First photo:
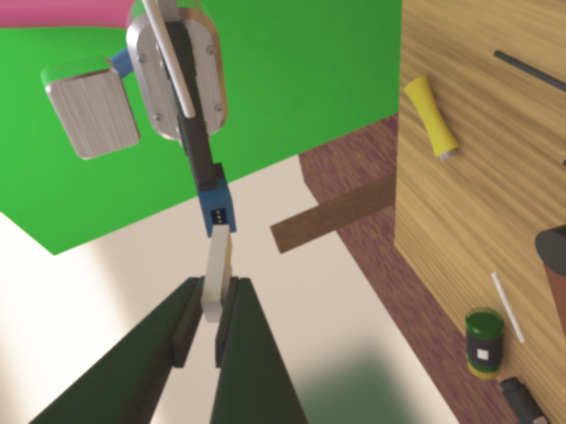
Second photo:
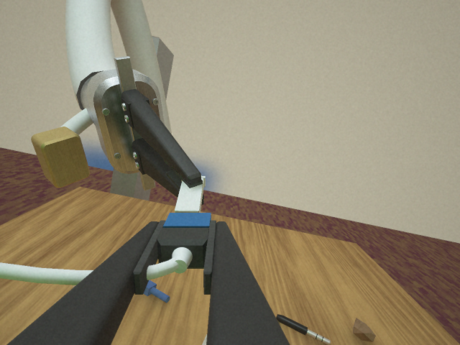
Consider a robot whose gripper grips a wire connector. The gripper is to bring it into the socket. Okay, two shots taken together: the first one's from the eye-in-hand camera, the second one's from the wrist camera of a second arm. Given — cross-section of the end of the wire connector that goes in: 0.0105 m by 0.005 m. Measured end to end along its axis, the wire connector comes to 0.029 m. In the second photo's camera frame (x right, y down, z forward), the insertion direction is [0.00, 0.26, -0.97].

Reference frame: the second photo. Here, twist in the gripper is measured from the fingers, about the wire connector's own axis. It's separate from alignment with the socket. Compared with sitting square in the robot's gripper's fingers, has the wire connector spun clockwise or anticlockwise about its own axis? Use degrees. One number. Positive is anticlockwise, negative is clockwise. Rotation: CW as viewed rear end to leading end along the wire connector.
3
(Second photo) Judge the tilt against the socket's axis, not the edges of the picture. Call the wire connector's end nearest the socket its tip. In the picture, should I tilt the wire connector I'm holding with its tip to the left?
Yes
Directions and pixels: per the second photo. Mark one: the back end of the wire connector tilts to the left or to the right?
left
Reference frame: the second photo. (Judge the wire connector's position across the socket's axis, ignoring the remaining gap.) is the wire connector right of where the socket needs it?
no
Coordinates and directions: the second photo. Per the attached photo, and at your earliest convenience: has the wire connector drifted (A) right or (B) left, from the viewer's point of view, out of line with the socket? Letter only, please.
B
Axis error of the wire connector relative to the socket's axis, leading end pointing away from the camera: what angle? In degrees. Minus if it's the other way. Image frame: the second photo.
15
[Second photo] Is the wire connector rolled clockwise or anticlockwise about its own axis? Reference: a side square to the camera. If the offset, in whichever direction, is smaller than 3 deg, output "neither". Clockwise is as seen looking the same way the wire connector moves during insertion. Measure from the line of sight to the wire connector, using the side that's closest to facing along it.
clockwise
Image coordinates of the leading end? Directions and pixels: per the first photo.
(223,235)
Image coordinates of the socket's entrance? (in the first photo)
(219,219)
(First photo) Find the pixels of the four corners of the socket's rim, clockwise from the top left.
(210,210), (225,207), (229,228), (214,231)
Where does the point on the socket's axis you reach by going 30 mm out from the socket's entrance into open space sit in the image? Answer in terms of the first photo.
(236,287)
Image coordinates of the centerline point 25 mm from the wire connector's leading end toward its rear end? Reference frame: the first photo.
(214,300)
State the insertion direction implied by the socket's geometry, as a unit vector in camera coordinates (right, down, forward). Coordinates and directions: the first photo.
[-0.28, -0.68, 0.67]
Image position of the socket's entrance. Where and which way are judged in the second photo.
(190,225)
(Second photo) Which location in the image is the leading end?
(187,215)
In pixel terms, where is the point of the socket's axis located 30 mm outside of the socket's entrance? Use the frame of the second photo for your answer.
(197,200)
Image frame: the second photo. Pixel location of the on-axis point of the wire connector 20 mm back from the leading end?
(192,189)
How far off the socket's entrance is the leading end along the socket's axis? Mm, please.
10.1 mm
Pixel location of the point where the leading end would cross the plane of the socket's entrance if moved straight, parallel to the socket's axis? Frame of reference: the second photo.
(183,225)
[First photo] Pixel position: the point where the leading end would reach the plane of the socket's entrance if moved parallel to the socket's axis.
(218,214)
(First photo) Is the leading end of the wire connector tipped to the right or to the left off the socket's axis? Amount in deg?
right, 16 deg
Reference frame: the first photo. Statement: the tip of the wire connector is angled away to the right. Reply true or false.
true
